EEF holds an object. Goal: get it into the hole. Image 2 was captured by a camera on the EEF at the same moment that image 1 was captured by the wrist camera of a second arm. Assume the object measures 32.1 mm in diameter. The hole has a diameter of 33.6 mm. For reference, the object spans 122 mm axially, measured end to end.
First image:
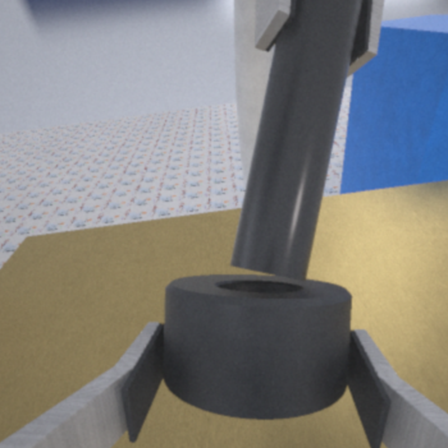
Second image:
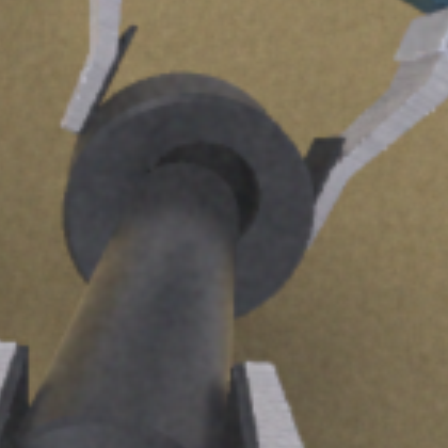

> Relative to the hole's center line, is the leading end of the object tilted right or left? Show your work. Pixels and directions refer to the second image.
Leading end at [182, 215]
50 mm back along its center line: [163, 289]
If it were straight, that would be at [202, 292]
The difference has a component of 36.8 px left
At about 4.4 px/mm, that's 36.8 / 4.4 = 8.4 mm
Its tail end leans asin(8.4 / 50) = 10° that way, so its leading end points right
=> Right
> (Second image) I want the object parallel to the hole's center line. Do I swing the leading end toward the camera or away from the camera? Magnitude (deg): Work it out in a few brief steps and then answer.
Leading end at [182, 215]
50 mm back along its center line: [163, 289]
If it were straight, that would be at [202, 292]
The difference has a component of 11.9 px toward the camera
At about 3.98 px/mm, that's 11.9 / 3.98 = 3.0 mm
Its tail end leans asin(3.0 / 50) = 3° that way, so its leading end points away from the camera
=> Toward, 3 degrees
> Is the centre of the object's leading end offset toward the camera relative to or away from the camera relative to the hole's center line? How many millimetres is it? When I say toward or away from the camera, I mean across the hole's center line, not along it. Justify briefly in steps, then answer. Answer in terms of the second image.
The second image: leading end at [182, 215], hole at [200, 199]
The first image: leading end at [267, 273], hole at [258, 285]
Let g be the gap along the axis, d the offset away from the second image's camera, and s the offset to the right in the second image
s ≈ -6.2 mm
In the second image it looks 2.6 mm out along the axis: 0.35 g + 0.94 d + 0.04 s = 2.6
In the first image it looks 5.2 mm out along the axis: 0.99 g + 0.09 d - 0.1 s = 5.2
Solving: g = 4.5 mm, d = 1.4 mm
=> Away, 1.4 mm
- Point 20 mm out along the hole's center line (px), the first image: [260, 235]
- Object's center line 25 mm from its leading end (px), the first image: [279, 214]
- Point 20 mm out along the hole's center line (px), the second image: [208, 224]
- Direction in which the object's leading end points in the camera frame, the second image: [0.16, -0.31, 0.94]
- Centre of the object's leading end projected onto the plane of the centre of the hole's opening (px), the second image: [181, 209]
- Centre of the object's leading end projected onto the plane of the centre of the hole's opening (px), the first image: [266, 284]
